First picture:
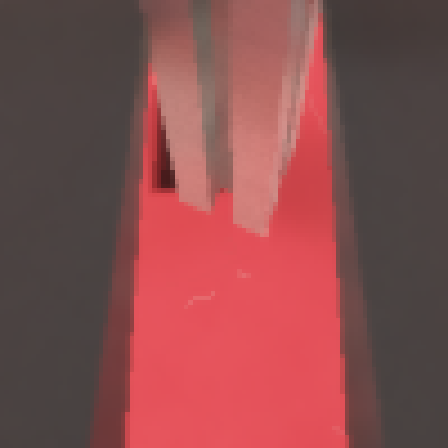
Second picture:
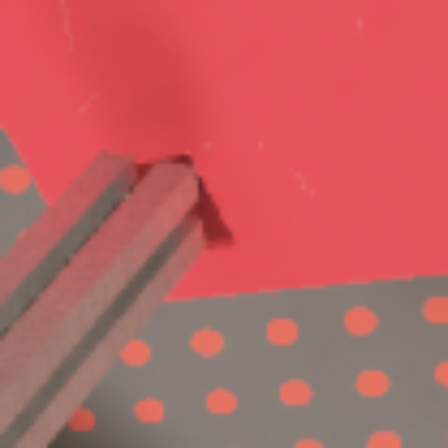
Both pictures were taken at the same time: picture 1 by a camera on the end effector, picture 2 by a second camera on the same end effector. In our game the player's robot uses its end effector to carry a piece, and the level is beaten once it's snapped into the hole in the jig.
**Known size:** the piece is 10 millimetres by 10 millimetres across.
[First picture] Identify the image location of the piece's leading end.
x=238, y=171

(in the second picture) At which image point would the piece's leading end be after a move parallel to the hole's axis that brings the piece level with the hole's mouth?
x=181, y=165

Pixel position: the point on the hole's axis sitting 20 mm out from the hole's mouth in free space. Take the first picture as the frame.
x=197, y=107

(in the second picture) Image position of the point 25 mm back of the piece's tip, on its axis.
x=24, y=348

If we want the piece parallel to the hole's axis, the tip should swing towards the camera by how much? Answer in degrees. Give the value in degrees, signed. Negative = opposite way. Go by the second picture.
0.0

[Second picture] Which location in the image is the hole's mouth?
x=165, y=206

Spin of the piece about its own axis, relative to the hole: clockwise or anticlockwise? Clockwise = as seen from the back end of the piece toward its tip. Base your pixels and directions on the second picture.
clockwise

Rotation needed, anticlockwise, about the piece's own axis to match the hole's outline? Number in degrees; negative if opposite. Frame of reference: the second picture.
21.2

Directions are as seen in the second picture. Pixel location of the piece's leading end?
x=152, y=199

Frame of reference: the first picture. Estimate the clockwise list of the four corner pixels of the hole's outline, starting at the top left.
x=157, y=91, x=245, y=91, x=245, y=189, x=154, y=189

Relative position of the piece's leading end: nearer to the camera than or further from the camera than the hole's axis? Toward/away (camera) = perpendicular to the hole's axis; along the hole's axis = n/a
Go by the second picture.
nearer

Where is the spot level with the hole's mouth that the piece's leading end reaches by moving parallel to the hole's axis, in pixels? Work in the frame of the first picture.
x=238, y=180

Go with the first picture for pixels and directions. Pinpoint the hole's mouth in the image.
x=200, y=139

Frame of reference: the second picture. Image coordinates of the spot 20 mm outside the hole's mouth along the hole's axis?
x=70, y=318

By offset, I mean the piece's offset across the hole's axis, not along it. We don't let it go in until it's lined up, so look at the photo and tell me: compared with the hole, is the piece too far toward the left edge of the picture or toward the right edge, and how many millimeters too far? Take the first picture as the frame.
Toward the right edge, 4 mm

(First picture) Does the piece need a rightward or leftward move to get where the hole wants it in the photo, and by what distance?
Leftward, 4 mm
